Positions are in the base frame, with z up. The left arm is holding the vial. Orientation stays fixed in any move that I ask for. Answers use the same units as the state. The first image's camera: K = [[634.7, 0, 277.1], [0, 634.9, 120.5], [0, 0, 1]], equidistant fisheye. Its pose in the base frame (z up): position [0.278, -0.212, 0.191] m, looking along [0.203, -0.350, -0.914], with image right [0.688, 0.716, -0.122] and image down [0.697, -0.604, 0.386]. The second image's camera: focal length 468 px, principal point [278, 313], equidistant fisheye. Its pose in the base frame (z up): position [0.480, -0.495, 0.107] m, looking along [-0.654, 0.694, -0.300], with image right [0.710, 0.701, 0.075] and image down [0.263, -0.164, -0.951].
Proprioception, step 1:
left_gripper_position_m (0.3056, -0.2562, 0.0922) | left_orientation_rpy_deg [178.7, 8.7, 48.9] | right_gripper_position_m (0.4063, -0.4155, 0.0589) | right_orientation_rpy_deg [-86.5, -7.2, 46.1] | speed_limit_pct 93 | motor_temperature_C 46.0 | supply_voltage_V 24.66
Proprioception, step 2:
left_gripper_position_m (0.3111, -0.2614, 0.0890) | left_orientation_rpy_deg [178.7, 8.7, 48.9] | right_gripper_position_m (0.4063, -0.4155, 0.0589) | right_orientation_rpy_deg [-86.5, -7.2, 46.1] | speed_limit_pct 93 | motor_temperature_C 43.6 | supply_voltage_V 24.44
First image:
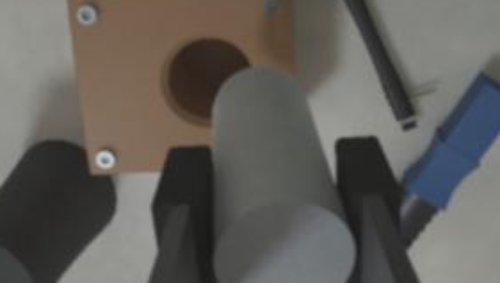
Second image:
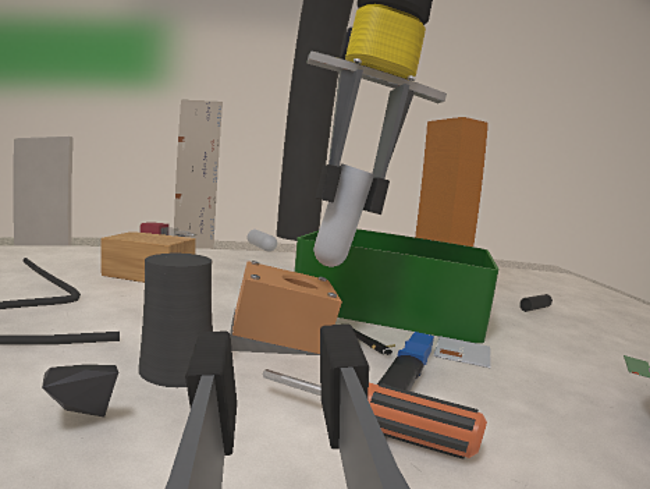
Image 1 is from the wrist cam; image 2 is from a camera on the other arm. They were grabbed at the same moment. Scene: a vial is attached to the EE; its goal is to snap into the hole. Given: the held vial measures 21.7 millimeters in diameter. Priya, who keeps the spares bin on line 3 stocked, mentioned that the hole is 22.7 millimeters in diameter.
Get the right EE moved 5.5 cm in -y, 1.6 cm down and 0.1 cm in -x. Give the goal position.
(0.4053, -0.4705, 0.0429)
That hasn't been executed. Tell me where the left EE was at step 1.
(0.3056, -0.2562, 0.0922)
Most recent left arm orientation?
[178.7, 8.7, 48.9]
